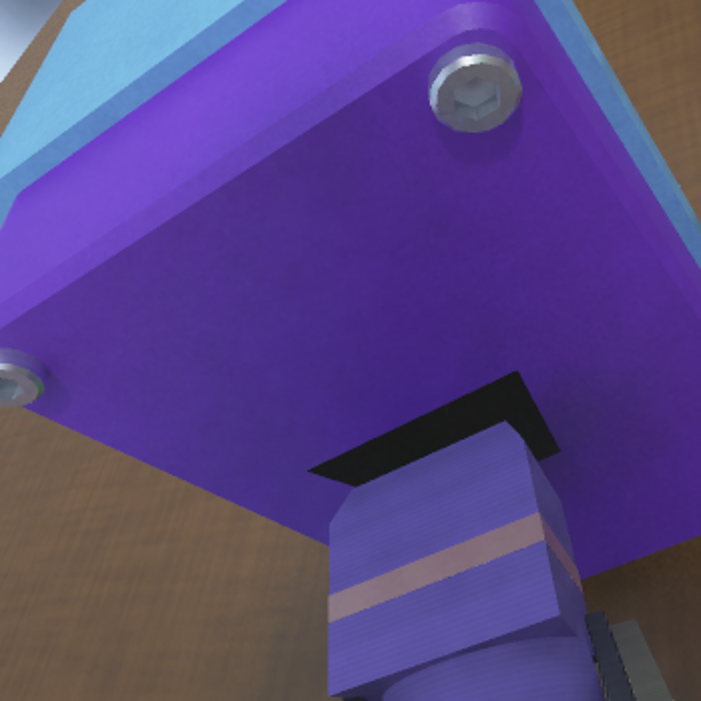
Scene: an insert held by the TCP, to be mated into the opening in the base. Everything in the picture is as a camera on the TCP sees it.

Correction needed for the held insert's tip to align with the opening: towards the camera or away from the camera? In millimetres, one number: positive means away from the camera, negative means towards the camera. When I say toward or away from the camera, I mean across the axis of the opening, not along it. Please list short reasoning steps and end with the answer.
Tip at (457, 476), opening at (451, 454)
Gap along the axis ≈ 2.8 mm
Pushed straight in, it lands at (454, 455)
Its miss has a component of 1.2 px away from the camera
Scale that way ≈ 4.16 px/mm
Offset = 1.2 / 4.16 = 0.3 mm
Final answer: -0.3
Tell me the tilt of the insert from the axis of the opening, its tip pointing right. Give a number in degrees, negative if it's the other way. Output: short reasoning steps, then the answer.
Tip at (457, 476)
20 mm back along its center line: (481, 661)
If it were straight, that would be at (482, 661)
The difference has a component of 0.6 px left
At about 9.95 px/mm, that's 0.6 / 9.95 = 0.1 mm
Its rear end leans asin(0.1 / 20) = 0° that way
Final answer: 0
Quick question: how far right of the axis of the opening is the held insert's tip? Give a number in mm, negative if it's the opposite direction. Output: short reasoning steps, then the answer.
Tip at (457, 476), opening at (451, 454)
Gap along the axis ≈ 2.8 mm
Pushed straight in, it lands at (454, 455)
Its miss has a component of 2.5 px right
Scale that way ≈ 8.13 px/mm
Offset = 2.5 / 8.13 = 0.3 mm
Final answer: 0.3
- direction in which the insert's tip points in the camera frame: [-0.13, -0.68, 0.72]
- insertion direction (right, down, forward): [-0.13, -0.67, 0.73]
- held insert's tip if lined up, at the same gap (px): (454, 475)
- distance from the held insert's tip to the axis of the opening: 0.4 mm
